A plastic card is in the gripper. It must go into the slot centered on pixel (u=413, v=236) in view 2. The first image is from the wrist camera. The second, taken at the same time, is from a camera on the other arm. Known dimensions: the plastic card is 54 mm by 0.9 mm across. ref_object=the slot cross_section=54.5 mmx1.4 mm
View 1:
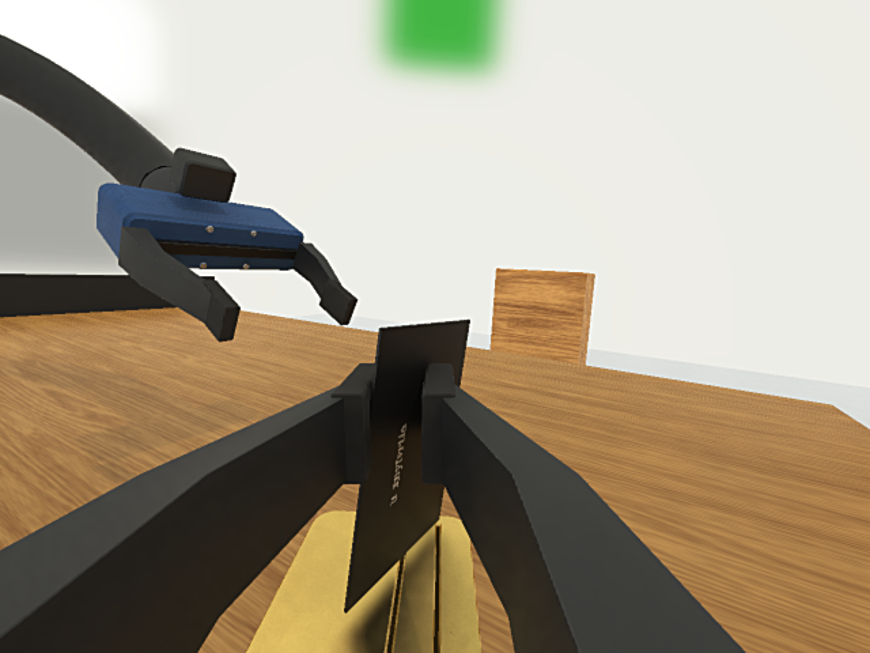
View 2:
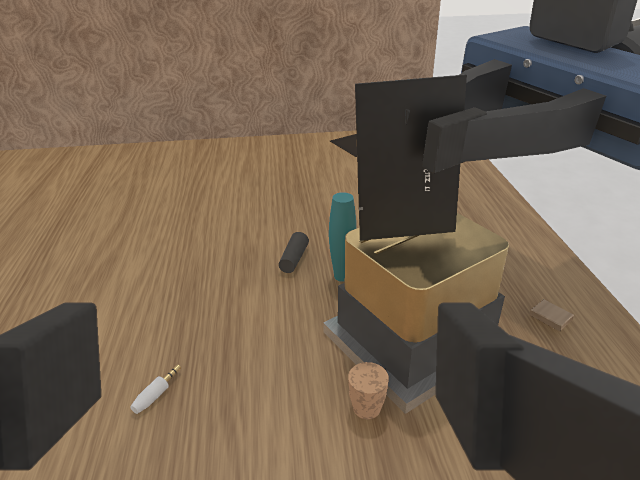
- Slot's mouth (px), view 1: (399, 576)
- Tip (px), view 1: (399, 558)
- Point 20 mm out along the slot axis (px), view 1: (402, 522)
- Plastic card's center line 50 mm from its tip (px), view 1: (418, 426)
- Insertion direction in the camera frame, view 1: [-0.06, 0.99, 0.13]
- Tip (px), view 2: (407, 236)
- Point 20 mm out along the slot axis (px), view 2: (416, 206)
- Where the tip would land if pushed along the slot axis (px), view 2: (407, 239)
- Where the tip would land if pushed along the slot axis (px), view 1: (399, 564)
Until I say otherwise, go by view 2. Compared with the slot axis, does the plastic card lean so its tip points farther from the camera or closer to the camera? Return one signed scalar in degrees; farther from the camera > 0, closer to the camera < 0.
-4
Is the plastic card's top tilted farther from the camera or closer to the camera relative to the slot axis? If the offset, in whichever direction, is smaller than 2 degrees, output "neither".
Farther
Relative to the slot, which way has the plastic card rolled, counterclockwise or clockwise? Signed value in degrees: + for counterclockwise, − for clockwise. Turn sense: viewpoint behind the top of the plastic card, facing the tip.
-30
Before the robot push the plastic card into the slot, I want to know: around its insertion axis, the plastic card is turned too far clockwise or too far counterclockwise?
Too far clockwise
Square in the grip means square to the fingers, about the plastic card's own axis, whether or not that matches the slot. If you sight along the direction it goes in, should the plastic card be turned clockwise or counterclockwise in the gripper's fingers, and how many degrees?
Counterclockwise, 30 degrees
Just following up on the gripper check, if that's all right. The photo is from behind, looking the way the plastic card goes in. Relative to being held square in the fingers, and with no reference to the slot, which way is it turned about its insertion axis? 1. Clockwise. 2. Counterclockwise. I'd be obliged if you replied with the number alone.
1
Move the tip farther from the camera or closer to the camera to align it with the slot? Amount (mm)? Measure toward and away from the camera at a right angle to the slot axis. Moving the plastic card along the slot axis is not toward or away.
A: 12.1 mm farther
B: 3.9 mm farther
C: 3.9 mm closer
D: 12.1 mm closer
B
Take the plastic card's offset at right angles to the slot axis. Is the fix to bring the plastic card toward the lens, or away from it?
Away from the lens, 3.9 mm.
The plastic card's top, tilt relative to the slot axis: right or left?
Left
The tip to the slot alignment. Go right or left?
Right
